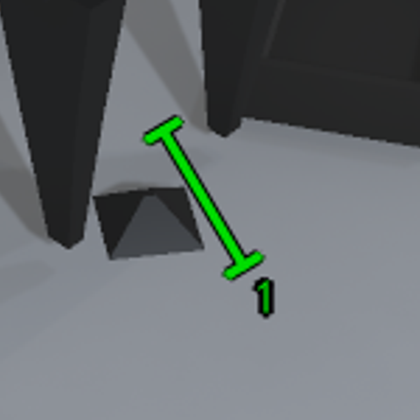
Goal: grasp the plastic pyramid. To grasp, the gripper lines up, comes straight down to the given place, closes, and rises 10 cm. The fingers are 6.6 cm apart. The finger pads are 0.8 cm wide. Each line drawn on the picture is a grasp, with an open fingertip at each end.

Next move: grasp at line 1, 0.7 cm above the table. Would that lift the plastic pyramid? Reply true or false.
false
